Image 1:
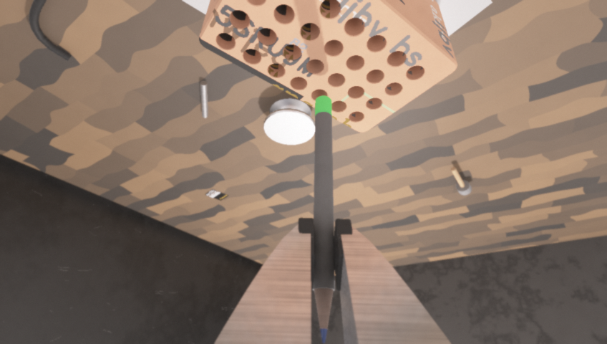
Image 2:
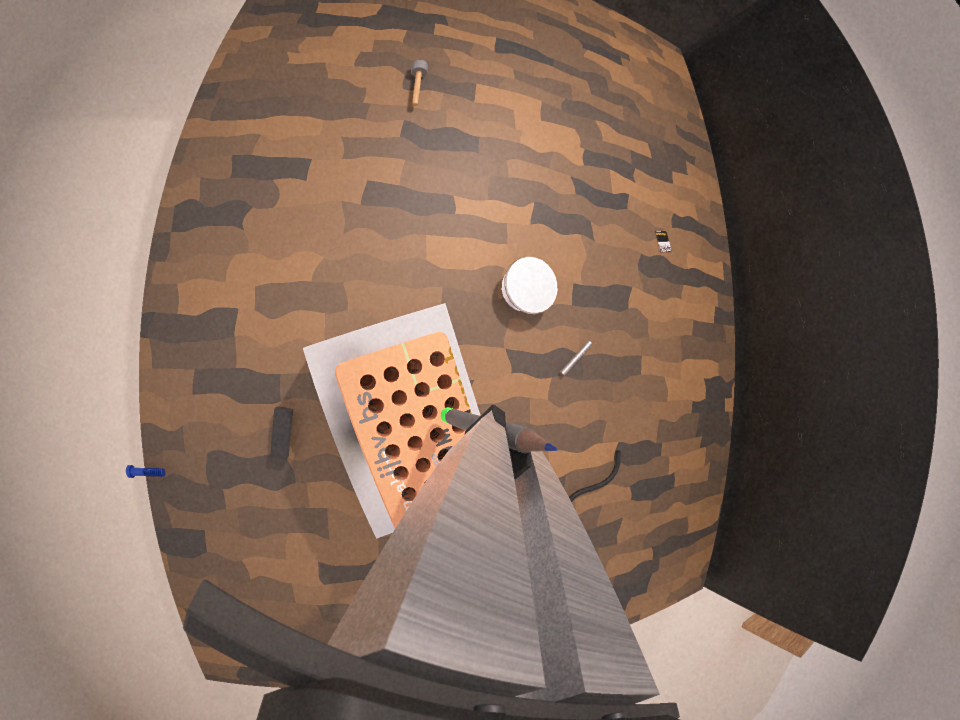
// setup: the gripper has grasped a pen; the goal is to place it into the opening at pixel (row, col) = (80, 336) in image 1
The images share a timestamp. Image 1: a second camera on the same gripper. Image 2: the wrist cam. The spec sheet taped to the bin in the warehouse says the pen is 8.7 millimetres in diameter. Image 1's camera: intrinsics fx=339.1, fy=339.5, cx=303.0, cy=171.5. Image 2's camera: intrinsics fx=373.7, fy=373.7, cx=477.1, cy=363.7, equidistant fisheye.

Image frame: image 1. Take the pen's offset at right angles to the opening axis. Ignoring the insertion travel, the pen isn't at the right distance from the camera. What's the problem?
It's too far from the camera.
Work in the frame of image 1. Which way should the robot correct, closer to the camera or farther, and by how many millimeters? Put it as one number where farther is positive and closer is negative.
-3.9 mm
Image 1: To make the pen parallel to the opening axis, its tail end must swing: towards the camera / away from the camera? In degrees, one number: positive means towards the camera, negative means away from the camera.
2.8
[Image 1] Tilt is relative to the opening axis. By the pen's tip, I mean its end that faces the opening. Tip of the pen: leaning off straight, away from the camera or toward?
Toward
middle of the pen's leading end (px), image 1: (323, 100)
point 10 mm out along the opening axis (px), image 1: (336, 93)
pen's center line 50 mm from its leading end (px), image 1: (323, 184)
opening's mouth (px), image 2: (429, 412)
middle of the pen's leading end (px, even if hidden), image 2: (447, 415)
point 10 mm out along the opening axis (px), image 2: (433, 415)
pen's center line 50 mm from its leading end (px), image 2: (477, 425)
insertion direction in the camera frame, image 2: [-0.32, 0.00, 0.95]
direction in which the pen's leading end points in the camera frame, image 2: [-0.35, 0.04, 0.94]
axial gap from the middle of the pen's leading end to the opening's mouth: 1.02 cm
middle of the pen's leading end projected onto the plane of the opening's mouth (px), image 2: (443, 412)
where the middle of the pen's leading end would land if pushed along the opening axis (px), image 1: (323, 86)
